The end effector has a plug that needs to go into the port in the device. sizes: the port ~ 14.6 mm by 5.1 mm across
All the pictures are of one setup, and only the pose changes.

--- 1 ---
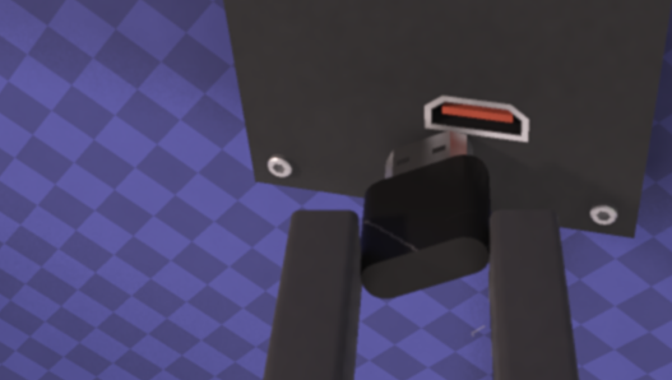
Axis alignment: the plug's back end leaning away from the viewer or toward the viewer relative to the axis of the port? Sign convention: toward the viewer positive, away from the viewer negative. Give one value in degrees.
8

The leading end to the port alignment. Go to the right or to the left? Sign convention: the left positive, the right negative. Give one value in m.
-0.006
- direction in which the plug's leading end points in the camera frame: [0.00, -0.60, 0.80]
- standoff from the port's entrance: 0.002 m

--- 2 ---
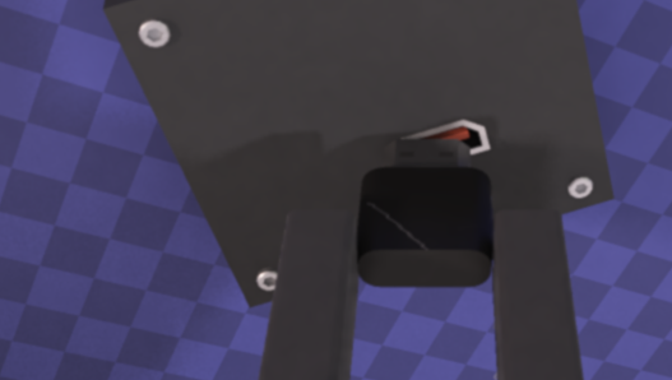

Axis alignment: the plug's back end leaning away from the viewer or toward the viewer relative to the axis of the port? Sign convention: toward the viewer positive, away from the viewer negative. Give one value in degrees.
0

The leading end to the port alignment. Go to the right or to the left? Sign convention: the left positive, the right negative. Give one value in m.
-0.002
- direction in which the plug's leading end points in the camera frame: [0.00, -0.60, 0.80]
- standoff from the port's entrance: 0.002 m
